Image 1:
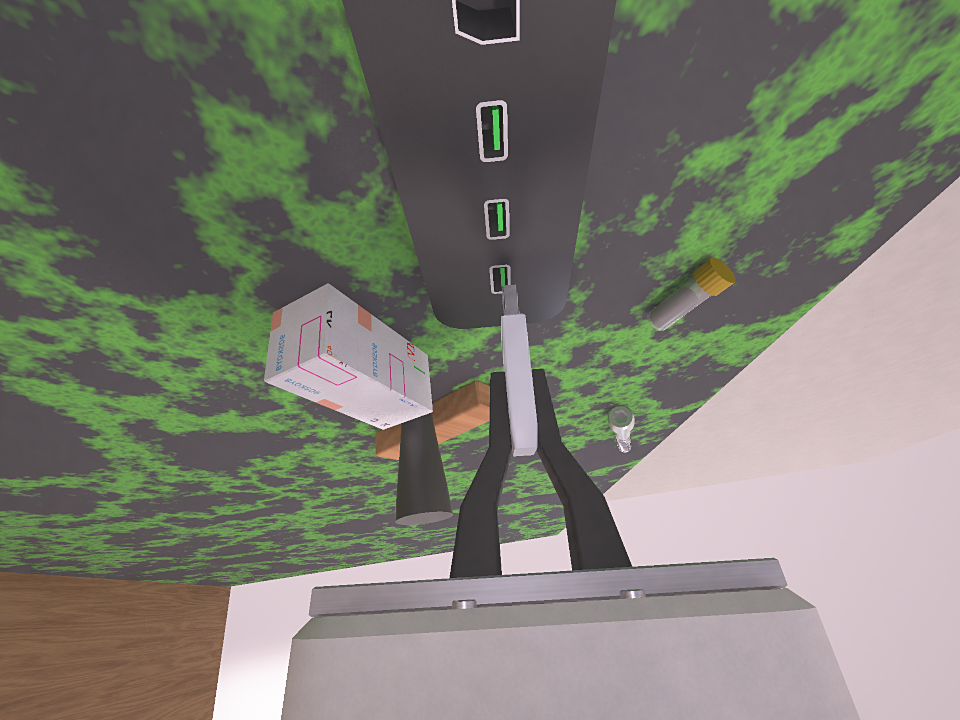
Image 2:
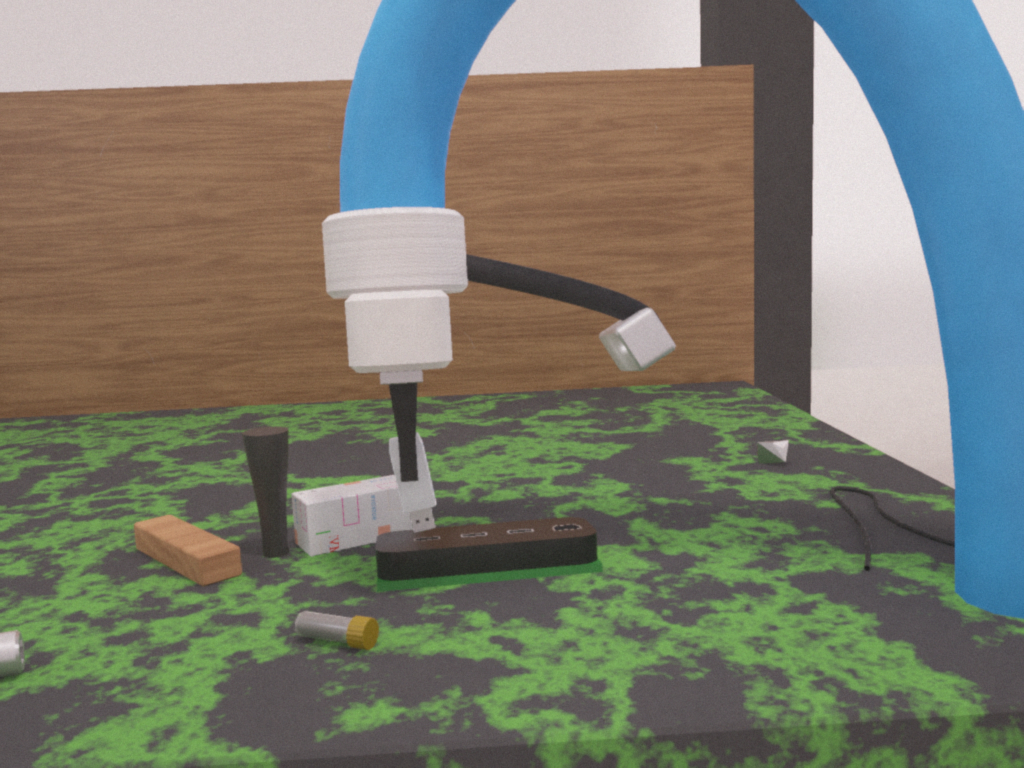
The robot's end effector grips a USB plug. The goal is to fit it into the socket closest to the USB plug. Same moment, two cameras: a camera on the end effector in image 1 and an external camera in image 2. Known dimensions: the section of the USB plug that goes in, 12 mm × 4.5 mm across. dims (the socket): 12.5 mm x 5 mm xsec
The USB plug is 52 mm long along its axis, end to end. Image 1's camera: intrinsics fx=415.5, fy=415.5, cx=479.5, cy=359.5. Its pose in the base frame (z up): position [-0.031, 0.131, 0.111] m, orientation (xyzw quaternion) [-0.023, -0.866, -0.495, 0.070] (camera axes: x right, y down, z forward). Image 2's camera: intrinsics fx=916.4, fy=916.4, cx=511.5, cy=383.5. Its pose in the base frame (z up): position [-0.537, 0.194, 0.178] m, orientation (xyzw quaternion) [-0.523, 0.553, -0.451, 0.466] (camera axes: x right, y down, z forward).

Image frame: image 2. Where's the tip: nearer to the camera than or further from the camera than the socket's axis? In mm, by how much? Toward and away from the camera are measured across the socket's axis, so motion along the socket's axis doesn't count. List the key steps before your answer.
Image 2: tip at (424, 529), socket at (426, 538)
Image 1: tip at (509, 293), socket at (500, 279)
Let g be the gap along the axis, d the offset away from image 2's camera, and s the offset to the right in image 2
s ≈ -0.9 mm
In image 2 it looks 4.9 mm out along the axis: 0.97 g + 0.23 d = 4.9
In image 1 it looks 2.4 mm across the axis (right is positive): -1.0 d + 0.05 s = 2.4
Solving: g = 5.6 mm, d = -2.4 mm
So: Nearer, 2.4 mm
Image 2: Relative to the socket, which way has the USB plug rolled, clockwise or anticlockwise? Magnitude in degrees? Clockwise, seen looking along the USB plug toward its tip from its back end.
Clockwise, 1°
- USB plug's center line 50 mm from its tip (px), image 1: (523, 443)
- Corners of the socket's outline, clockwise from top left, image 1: (492, 267), (507, 266), (508, 290), (494, 292)
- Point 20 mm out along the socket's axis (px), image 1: (505, 328)
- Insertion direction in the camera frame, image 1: [-0.05, -0.86, 0.50]
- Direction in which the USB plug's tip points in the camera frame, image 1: [-0.06, -0.93, 0.36]
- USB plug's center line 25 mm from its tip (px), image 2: (414, 485)
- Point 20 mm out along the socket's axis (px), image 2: (424, 502)
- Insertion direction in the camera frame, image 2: [0.05, 1.00, 0.07]
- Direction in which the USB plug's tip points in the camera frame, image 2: [0.21, 0.97, 0.08]
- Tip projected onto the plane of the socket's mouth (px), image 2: (425, 539)
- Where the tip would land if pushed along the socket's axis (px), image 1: (507, 280)
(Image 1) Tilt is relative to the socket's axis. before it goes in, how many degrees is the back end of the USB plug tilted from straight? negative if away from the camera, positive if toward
-9°
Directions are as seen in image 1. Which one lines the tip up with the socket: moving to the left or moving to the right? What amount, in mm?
Left, 2.4 mm
